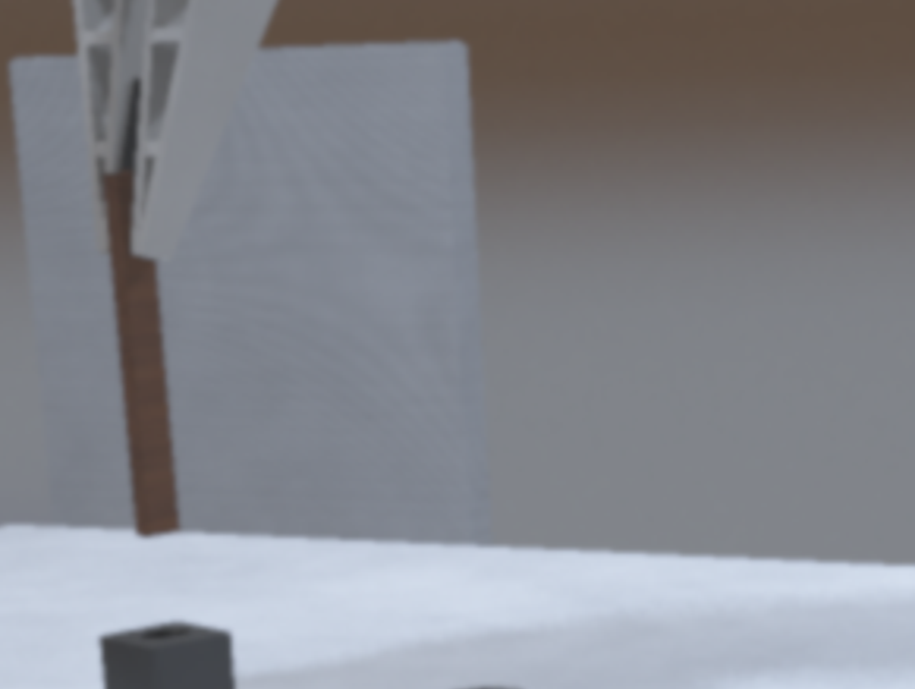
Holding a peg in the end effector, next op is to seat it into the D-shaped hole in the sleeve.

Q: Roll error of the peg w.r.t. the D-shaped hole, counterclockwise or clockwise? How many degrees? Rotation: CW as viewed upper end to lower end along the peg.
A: Hard to tell from this view: somewhere between 13.0° clockwise and 20.0° counterclockwise. A closer look or another angle would help.

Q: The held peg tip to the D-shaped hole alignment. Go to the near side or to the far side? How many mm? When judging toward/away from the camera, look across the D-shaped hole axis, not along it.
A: Unclear from this view: somewhere between 10.0 mm to the near side and 4.0 mm to the far side. A closer look or another angle would help.

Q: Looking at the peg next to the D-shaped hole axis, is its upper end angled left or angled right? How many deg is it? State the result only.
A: Left, 0.4°

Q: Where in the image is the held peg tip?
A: (158, 533)

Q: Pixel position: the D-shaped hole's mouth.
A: (165, 633)

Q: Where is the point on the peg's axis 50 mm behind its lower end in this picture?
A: (134, 278)

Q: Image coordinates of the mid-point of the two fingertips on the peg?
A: (133, 256)

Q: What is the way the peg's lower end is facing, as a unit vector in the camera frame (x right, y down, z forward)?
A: [0.04, 0.96, 0.29]

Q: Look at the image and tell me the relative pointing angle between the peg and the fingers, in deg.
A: 16.5°

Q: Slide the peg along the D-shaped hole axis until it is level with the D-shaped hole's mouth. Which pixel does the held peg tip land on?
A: (166, 634)

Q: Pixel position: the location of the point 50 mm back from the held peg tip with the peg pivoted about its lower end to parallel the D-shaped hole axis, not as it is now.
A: (136, 277)

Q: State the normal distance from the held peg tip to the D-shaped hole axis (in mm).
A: 0.3 mm
